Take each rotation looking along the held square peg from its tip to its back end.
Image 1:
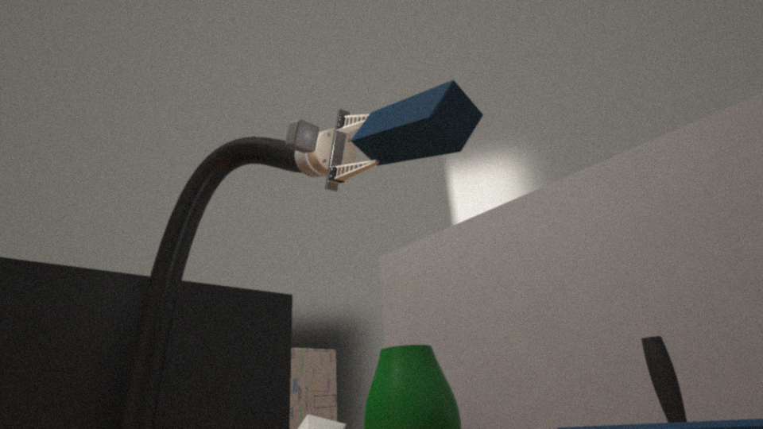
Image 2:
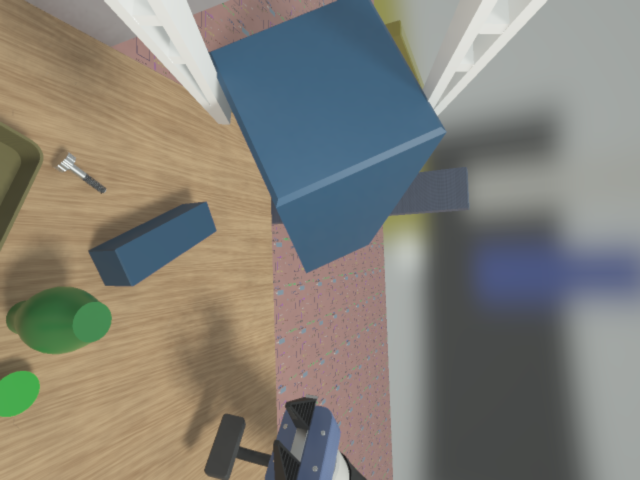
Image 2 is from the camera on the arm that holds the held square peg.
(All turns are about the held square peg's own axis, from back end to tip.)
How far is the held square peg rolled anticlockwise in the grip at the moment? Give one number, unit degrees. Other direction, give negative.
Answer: -26.9

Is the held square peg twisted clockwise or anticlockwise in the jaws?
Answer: Clockwise
